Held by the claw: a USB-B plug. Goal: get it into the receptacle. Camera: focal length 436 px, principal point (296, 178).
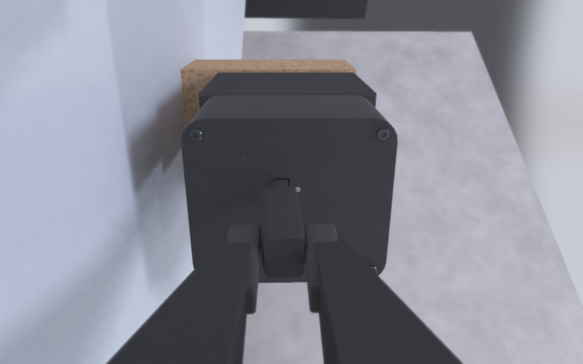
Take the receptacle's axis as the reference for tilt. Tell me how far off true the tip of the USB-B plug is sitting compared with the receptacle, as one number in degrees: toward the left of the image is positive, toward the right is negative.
3°
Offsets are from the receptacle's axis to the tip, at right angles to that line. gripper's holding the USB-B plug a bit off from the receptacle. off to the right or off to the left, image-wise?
to the left
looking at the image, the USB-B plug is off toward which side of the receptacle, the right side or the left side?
the left side
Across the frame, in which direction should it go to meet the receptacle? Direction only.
right
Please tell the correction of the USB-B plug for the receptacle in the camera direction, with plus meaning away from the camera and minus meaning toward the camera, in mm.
+1 mm
